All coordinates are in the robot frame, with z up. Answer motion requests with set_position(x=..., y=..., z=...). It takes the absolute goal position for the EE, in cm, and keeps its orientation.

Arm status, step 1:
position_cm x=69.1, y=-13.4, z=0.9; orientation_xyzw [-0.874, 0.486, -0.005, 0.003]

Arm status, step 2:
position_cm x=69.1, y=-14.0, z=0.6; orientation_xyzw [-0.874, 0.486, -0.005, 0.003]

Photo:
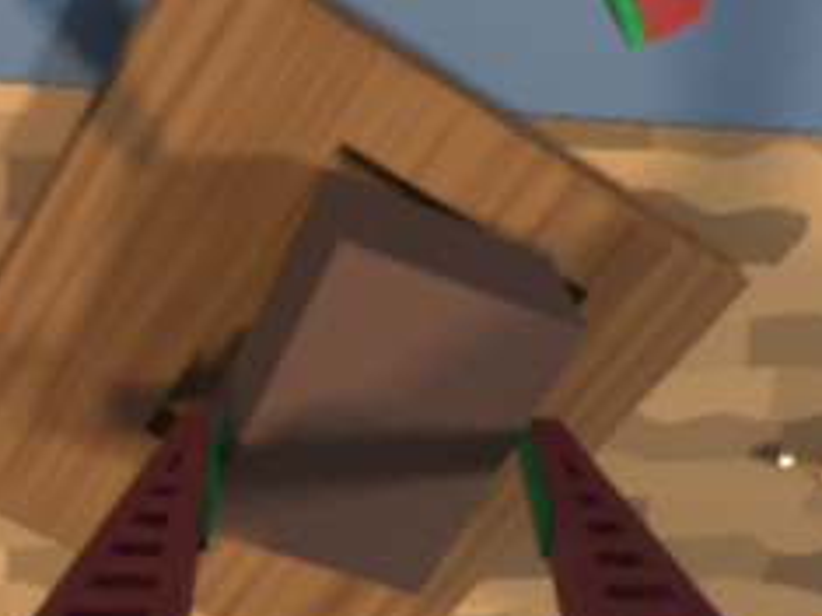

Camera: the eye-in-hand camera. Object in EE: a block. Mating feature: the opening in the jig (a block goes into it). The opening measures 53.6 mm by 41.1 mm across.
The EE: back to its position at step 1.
set_position(x=69.1, y=-13.4, z=0.9)
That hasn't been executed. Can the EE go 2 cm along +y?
set_position(x=69.1, y=-12.0, z=0.6)
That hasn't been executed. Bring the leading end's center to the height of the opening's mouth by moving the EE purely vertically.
set_position(x=69.1, y=-14.0, z=0.3)
